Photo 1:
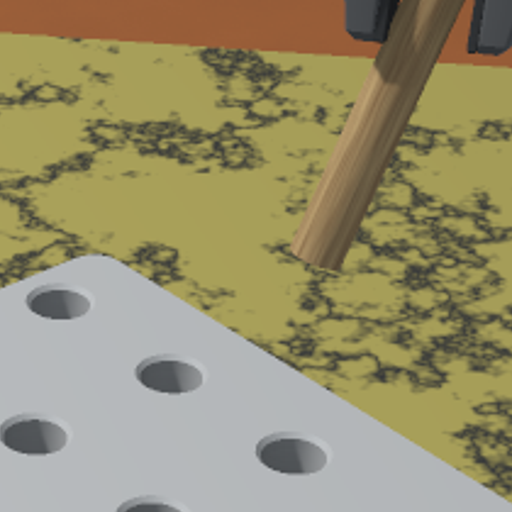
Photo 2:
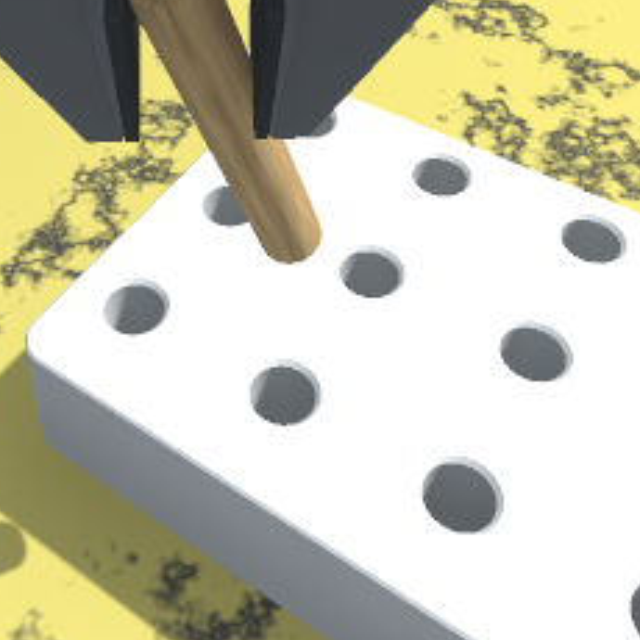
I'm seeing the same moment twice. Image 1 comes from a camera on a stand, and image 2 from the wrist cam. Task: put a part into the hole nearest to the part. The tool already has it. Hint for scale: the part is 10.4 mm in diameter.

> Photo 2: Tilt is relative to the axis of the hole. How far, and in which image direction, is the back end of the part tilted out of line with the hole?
14° to the left

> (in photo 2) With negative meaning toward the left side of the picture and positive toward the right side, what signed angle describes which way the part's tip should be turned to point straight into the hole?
-14°

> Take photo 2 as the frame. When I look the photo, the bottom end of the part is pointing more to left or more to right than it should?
right

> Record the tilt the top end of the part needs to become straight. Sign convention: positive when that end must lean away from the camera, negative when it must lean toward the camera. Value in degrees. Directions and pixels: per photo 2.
17°

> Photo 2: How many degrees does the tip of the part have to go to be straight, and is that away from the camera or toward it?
17°, toward the camera

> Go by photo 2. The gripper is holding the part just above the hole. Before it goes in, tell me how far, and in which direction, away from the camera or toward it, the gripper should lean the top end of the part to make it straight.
17 degrees, away from the camera
